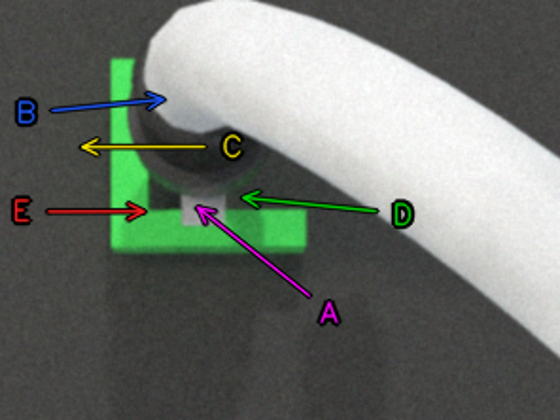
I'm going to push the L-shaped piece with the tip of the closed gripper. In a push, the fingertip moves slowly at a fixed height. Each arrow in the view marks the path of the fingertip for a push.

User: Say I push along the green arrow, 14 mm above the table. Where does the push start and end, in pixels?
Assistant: From (376, 211) to (243, 197)

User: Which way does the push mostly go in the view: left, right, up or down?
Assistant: left

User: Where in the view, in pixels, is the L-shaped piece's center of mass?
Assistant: (174, 191)

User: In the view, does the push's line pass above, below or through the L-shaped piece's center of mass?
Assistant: Through it

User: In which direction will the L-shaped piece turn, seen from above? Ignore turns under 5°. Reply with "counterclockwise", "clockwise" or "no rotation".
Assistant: no rotation
